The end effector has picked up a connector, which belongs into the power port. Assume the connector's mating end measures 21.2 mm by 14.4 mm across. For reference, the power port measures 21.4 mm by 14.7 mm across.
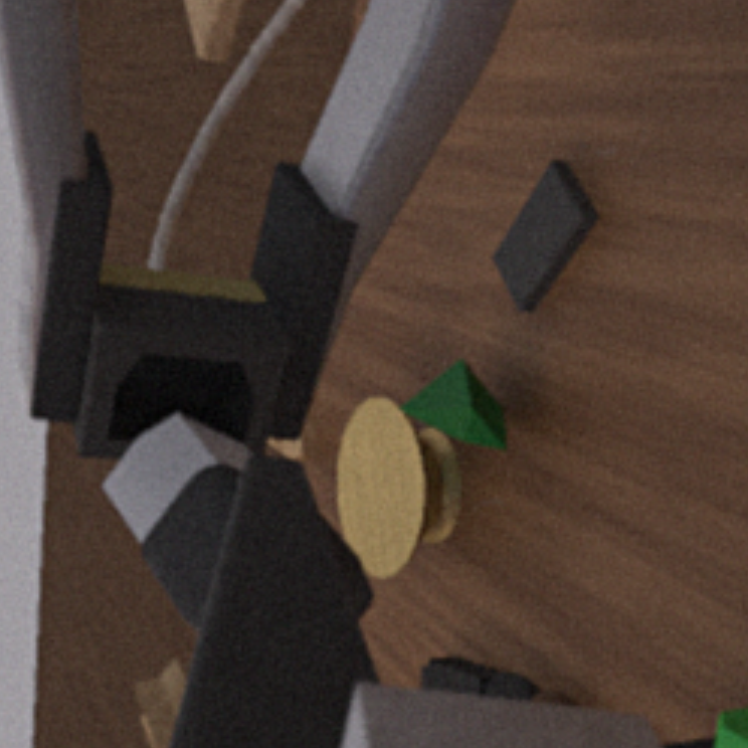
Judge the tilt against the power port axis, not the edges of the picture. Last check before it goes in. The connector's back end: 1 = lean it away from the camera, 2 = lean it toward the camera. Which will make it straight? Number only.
2

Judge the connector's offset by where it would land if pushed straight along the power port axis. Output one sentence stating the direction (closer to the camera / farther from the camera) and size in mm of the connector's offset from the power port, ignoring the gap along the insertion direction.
The connector is 6 mm farther from the camera.

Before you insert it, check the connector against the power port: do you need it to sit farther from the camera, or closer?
Closer

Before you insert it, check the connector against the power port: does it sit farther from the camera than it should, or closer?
Farther

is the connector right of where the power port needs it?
no

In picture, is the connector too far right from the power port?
No

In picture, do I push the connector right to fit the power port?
Yes

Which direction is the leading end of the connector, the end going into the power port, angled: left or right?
left

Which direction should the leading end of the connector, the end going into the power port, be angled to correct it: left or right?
right

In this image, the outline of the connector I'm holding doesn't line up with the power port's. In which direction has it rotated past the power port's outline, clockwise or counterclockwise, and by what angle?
Clockwise, 28°.

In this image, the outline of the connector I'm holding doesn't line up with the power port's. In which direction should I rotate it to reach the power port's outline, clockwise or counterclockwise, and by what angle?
Counterclockwise, 28°.
